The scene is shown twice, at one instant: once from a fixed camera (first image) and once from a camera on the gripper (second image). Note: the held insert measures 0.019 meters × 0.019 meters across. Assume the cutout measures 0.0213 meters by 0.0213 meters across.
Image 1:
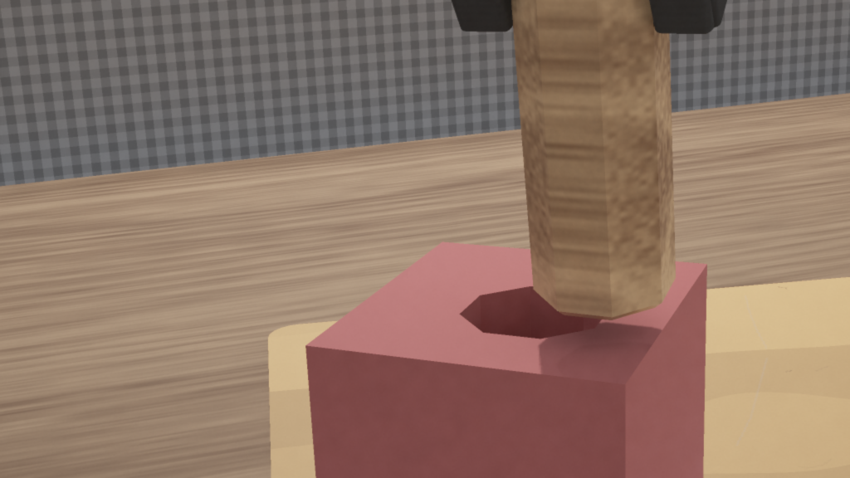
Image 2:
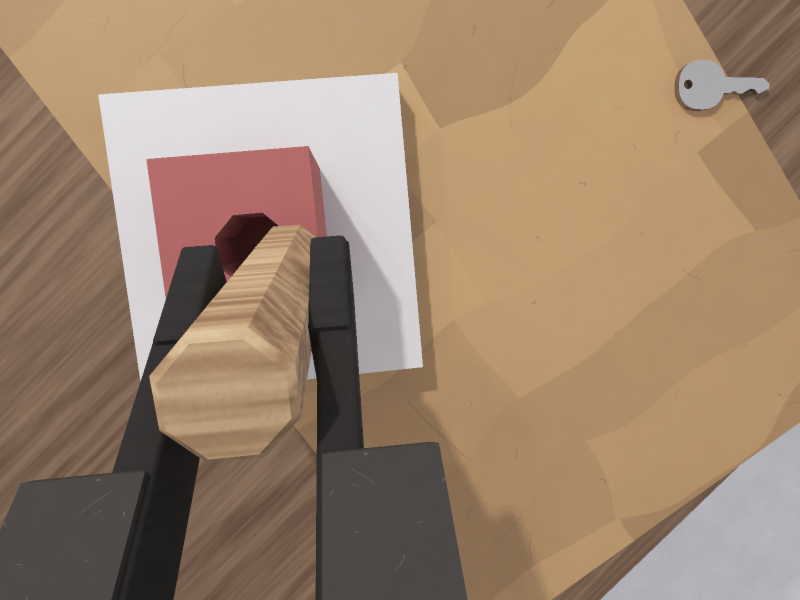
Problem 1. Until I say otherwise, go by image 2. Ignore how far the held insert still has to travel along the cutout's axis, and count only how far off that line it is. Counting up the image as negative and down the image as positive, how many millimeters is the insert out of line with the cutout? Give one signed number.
+2.2 mm
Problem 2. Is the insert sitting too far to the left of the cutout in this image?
No
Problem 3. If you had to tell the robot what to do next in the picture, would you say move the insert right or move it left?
I'd say move it left.
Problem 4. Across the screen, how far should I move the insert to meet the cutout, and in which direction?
12.1 mm to the left
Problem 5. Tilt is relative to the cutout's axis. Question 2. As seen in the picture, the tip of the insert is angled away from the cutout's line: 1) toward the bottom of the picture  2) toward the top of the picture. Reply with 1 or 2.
2
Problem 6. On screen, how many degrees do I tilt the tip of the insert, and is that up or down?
8°, down
